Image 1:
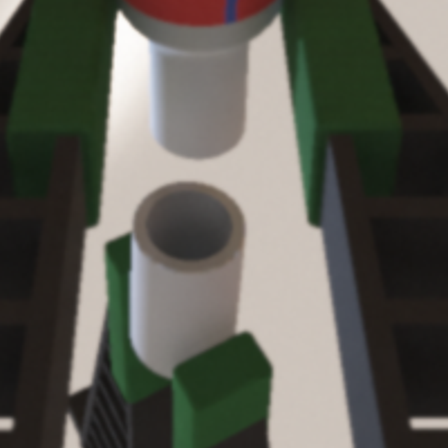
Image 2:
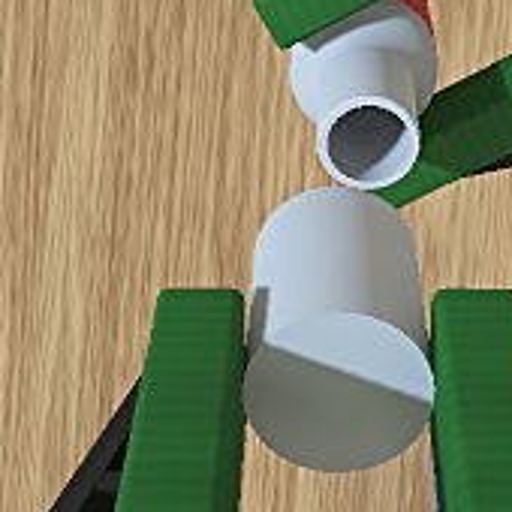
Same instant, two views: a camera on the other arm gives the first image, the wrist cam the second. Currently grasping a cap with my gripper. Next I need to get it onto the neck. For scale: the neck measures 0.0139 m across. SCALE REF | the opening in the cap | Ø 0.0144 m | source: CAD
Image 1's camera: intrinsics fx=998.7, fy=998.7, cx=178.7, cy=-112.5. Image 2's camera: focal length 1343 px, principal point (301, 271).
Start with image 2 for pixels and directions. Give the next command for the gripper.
Tilt the cap's tail end 2° away from the viewer, pivoting on its leading end. Shift the cap 0.5 cm to the right and 0.1 cm toward the viewer. Then push it straight on.
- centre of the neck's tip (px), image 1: (197, 124)
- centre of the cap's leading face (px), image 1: (189, 224)
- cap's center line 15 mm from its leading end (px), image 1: (186, 282)
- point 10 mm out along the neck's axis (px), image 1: (197, 171)
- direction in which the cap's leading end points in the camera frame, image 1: [0.03, -0.85, -0.53]
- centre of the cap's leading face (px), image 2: (335, 258)
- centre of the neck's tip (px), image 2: (368, 144)
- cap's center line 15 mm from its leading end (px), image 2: (337, 324)
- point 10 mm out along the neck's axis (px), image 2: (371, 178)
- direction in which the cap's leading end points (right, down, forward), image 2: [0.01, -0.48, 0.88]
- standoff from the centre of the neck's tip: 2.8 cm
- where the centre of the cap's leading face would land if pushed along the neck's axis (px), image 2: (333, 152)
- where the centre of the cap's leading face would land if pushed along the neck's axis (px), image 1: (189, 101)
